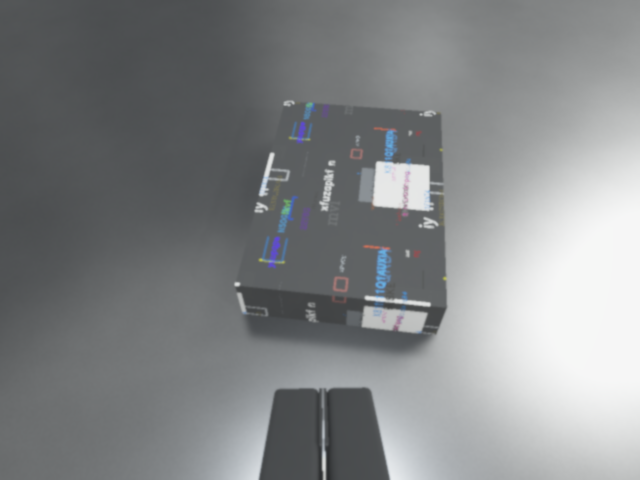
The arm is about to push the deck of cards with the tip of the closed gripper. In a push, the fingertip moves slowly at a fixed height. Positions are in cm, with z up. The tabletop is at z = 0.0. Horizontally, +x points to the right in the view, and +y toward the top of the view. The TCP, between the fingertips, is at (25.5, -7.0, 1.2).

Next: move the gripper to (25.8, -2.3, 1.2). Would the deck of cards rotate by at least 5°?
No

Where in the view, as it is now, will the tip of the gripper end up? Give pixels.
(332, 266)
